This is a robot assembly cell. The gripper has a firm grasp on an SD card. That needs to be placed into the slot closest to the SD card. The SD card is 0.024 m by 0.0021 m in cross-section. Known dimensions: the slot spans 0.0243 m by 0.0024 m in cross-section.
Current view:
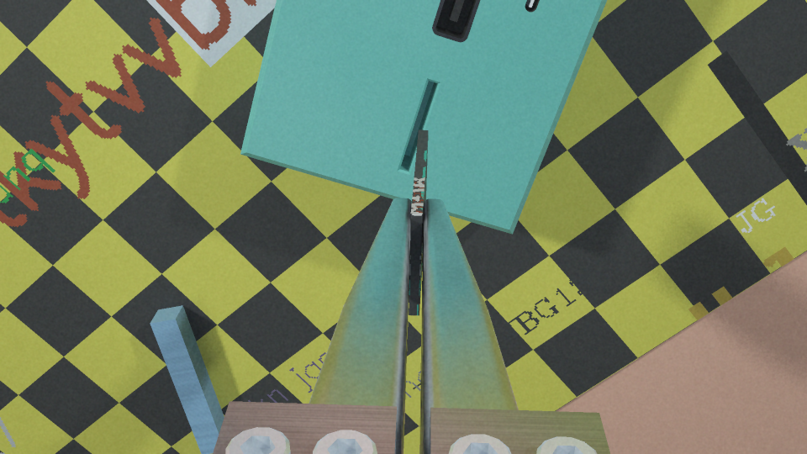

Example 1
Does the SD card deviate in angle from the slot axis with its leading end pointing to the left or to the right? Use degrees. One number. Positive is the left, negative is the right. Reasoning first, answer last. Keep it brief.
Leading end at [422, 178]
30 mm back along its center line: [415, 261]
If it were straight, that would be at [421, 236]
The difference has a component of 5.4 px to the left
At about 5.35 px/mm, that's 5.4 / 5.35 = 1.0 mm
Its tail end leans asin(1.0 / 30) = 2° that way, so its leading end points to the right
Final answer: -2

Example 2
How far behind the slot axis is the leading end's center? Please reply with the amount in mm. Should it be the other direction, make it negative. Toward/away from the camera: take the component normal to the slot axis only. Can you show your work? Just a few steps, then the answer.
Leading end at [422, 178], slot at [418, 128]
Gap along the axis ≈ 29.6 mm
Pushed straight in, it lands at [422, 136]
Its miss has a component of 8.3 px away from the viewer
Scale that way ≈ 3.8 px/mm
Offset = 8.3 / 3.8 = 2.2 mm
Final answer: 2.2

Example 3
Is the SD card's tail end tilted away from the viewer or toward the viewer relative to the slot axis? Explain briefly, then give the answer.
If it were straight, the SD card would be seen about 21° from end-on
It's seen about 32° from end-on
Its tail end leans 32 - 21 = 11° away from the viewer, so its leading end points toward the viewer
Final answer: Away

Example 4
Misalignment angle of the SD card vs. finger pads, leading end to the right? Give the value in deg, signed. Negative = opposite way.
2

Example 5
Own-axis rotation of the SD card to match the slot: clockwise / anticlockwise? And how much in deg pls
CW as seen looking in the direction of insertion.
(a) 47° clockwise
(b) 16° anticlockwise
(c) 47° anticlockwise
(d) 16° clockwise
d
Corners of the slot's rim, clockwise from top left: [428, 81], [438, 84], [408, 172], [399, 169]
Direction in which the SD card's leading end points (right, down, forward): [0.06, -0.57, 0.82]
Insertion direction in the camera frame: [0.02, -0.41, 0.91]
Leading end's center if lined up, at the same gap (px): [417, 168]
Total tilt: 11°
